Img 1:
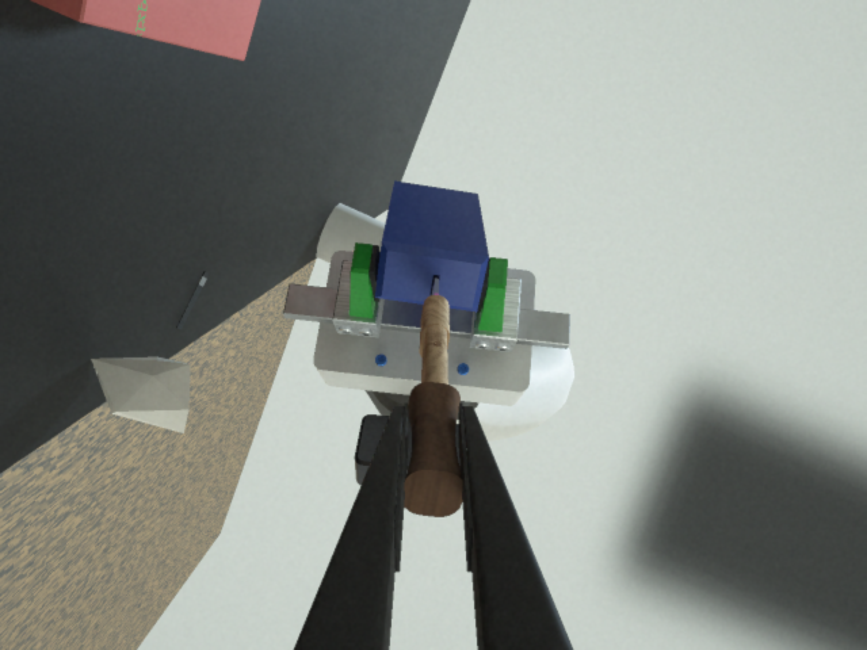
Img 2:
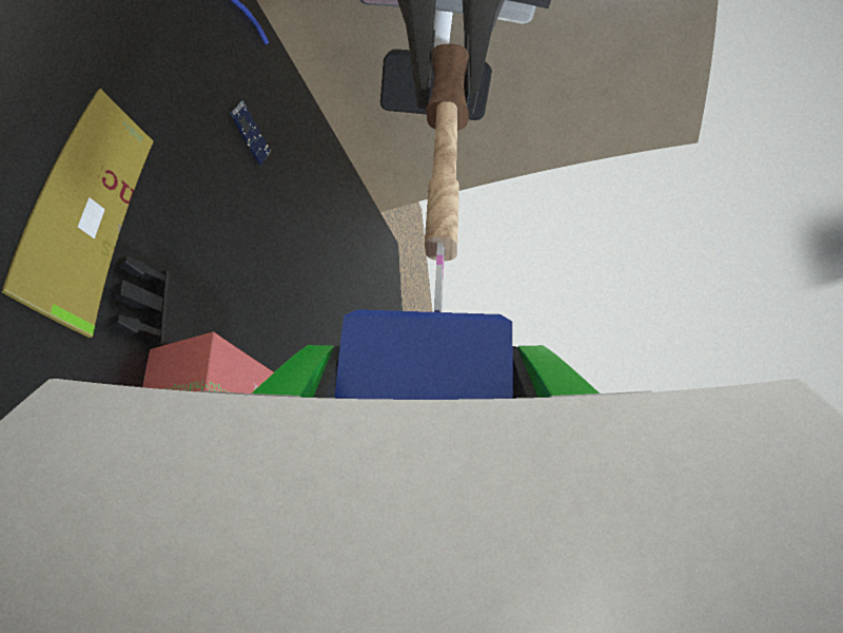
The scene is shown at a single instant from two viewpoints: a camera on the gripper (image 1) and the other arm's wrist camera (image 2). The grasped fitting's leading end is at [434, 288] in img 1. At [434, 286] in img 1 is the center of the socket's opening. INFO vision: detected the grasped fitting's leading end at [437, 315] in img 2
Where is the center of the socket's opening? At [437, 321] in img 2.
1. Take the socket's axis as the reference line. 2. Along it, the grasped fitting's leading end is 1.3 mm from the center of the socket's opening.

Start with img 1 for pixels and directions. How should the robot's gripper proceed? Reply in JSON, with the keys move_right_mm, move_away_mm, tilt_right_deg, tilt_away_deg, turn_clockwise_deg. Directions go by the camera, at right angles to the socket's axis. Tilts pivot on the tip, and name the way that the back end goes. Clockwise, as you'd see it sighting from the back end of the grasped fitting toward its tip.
{"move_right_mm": -0.1, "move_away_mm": 0.0, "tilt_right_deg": 0, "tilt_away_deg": 0, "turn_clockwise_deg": 0}
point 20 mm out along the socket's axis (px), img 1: [434, 316]
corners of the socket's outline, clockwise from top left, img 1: [433, 274], [440, 275], [436, 298], [429, 297]
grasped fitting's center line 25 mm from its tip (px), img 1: [434, 327]
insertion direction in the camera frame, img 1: [0.01, -0.50, 0.86]
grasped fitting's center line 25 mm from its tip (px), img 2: [442, 219]
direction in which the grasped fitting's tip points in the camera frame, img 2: [-0.06, 0.94, -0.32]
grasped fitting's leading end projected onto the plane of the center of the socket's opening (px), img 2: [437, 321]
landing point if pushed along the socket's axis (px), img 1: [434, 286]
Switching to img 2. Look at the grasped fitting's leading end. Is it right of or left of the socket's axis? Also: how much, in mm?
0.1 mm right
